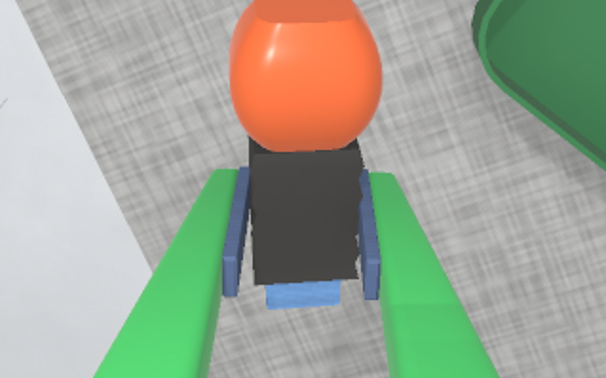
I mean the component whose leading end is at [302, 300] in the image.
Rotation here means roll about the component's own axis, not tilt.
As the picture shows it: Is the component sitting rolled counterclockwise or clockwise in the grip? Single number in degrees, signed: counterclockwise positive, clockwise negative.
6
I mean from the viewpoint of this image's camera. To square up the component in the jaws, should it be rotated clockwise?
Yes
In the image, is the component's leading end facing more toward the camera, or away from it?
Away
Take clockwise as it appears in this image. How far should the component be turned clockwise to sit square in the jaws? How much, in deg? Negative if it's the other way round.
6
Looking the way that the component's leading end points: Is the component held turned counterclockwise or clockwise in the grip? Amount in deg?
Counterclockwise, 6°
